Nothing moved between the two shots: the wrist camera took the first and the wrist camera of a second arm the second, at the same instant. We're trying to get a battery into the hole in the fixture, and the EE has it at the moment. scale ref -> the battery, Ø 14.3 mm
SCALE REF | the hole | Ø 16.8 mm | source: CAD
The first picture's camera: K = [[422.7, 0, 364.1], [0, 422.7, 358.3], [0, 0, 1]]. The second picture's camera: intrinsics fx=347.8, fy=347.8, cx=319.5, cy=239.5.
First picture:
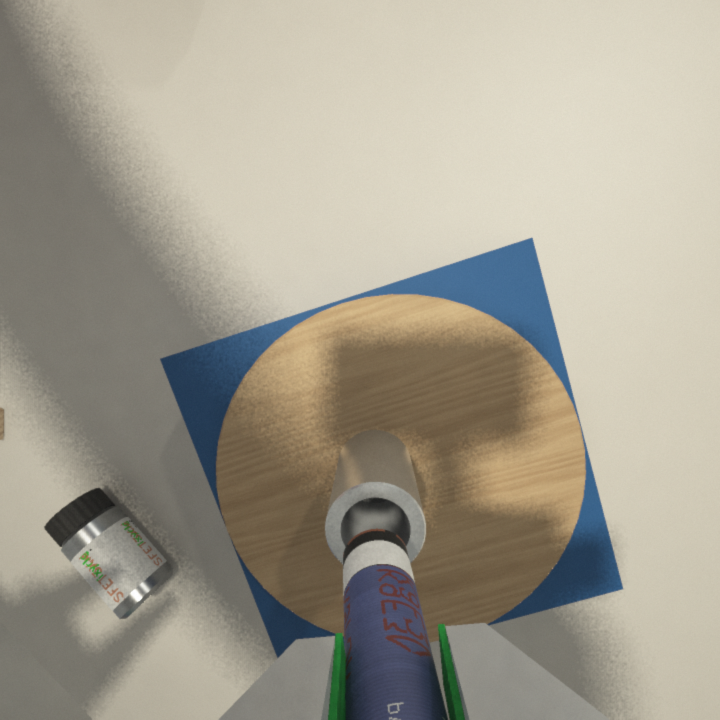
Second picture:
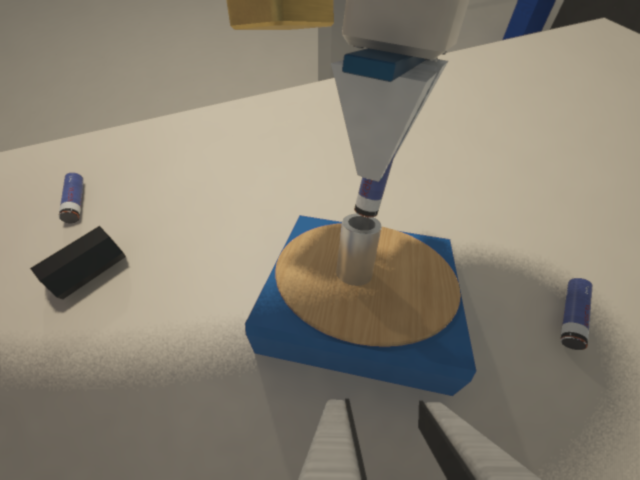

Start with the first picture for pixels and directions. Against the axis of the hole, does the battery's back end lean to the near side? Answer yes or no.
no
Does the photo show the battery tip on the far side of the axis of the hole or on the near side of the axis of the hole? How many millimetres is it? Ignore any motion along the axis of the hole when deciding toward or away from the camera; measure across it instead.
far side, 1 mm
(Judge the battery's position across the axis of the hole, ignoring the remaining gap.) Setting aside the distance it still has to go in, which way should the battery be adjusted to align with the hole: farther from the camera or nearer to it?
Nearer
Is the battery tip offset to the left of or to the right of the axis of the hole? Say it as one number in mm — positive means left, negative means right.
0
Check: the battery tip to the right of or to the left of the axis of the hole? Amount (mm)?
0 mm
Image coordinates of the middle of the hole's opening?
(375, 530)
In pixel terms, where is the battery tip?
(375, 556)
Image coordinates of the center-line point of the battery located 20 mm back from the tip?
(385, 633)
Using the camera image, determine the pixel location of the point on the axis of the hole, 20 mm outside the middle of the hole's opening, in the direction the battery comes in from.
(376, 587)
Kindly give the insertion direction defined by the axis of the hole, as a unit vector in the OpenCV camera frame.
[0.02, -0.15, 0.99]
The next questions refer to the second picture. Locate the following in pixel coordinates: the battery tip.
(365, 212)
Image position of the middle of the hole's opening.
(361, 223)
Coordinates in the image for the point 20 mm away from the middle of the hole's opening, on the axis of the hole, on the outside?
(366, 193)
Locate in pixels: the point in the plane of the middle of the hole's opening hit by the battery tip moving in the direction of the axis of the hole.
(363, 223)
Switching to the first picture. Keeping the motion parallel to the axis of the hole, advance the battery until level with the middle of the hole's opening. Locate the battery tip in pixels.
(375, 535)
